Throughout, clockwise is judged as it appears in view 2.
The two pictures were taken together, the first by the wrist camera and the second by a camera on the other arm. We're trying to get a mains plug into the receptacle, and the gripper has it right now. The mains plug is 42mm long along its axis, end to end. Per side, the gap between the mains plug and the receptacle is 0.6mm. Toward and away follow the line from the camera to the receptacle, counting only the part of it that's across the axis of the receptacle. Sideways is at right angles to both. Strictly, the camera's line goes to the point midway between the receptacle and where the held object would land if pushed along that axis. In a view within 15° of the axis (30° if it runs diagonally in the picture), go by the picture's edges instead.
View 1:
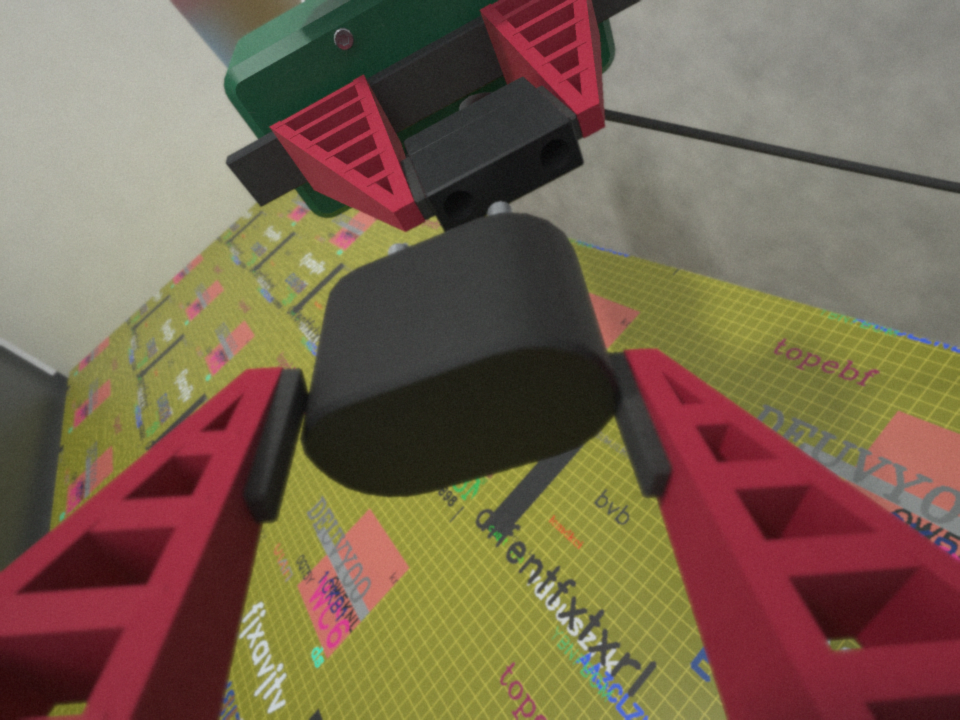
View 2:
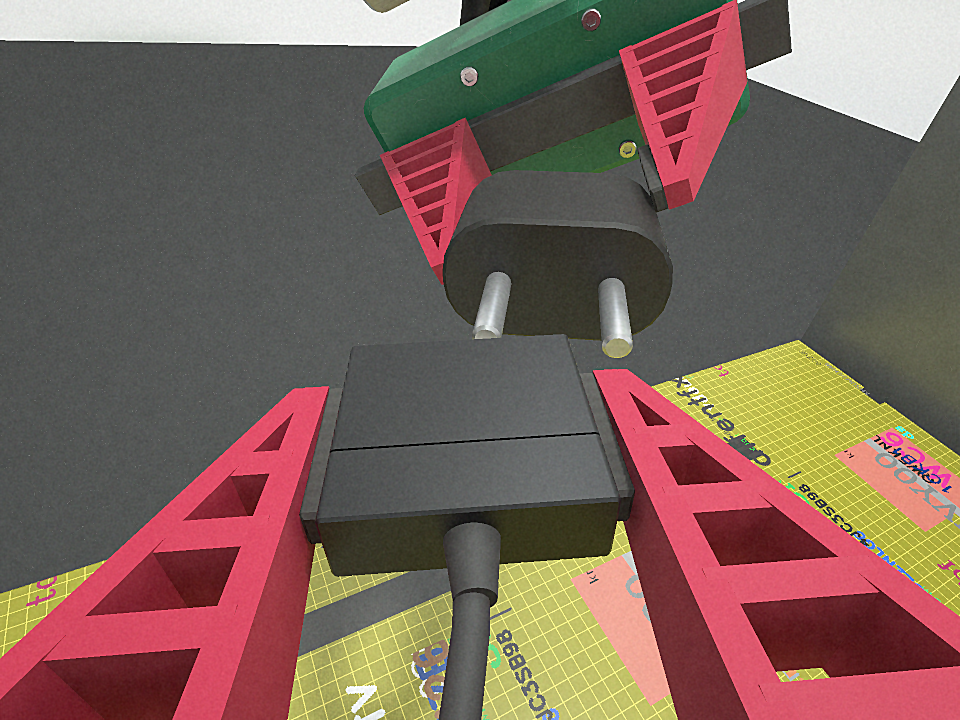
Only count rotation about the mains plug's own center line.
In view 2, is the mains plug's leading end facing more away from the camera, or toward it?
Toward
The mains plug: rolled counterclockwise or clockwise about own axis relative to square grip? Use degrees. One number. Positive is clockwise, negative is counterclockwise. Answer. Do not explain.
23
